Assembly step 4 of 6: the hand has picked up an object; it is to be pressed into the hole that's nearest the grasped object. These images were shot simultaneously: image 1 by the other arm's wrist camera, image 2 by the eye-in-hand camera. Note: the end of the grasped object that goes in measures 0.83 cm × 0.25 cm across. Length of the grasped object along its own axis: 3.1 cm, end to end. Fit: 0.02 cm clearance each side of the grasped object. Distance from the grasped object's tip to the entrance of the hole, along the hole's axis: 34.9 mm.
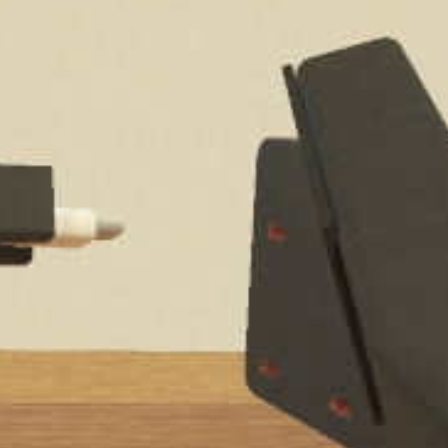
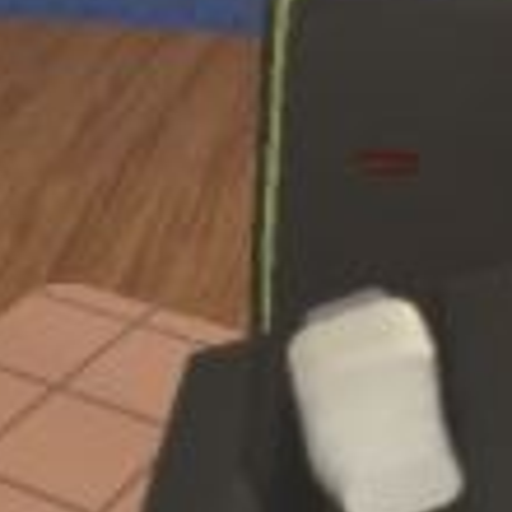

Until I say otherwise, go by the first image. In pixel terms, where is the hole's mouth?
(276, 232)

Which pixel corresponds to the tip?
(116, 231)

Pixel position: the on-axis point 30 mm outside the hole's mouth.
(149, 232)

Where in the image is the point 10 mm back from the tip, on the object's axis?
(73, 229)

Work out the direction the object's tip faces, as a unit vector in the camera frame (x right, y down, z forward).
[0.90, 0.07, 0.43]

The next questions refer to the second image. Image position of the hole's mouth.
(388, 164)

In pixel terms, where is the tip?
(345, 308)

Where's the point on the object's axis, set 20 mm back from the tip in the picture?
(378, 414)

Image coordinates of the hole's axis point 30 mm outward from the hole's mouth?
(414, 280)

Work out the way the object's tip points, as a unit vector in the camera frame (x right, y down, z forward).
[-0.18, -0.47, 0.86]

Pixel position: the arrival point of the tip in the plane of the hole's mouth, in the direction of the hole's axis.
(328, 168)

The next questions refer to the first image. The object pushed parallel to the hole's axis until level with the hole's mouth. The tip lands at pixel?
(262, 232)

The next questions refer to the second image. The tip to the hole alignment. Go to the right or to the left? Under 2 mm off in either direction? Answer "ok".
Right

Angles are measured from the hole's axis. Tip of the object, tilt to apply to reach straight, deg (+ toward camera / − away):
3°

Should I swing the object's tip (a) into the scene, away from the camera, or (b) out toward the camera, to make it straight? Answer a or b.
b

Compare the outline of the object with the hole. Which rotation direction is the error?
Counterclockwise

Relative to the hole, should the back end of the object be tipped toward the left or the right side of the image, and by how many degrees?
Toward the left side, 5 degrees
